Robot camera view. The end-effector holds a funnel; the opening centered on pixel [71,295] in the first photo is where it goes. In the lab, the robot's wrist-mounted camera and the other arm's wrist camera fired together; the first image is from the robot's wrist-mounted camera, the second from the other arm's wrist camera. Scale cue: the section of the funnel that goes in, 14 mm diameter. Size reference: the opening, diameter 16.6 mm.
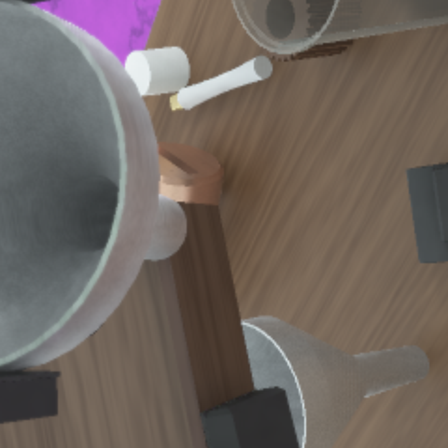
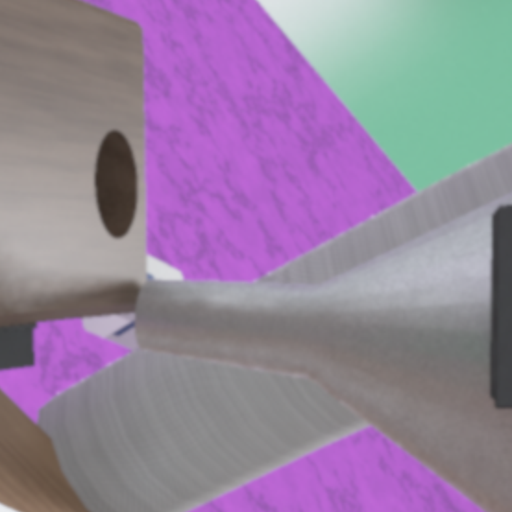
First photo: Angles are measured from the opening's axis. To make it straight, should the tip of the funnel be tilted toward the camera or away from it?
The tip should be tilted 5° toward the camera.

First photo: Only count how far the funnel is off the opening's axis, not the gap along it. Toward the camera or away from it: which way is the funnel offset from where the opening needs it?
Toward

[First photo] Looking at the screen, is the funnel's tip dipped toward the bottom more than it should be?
Yes

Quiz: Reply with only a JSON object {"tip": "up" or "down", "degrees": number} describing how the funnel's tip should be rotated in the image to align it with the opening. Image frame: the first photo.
{"tip": "up", "degrees": 3}

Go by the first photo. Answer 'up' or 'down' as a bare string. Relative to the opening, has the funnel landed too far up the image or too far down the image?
up

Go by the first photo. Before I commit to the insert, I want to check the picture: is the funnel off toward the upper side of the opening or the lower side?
It's off toward the upper side in the picture.

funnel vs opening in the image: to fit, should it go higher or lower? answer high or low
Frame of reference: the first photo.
low
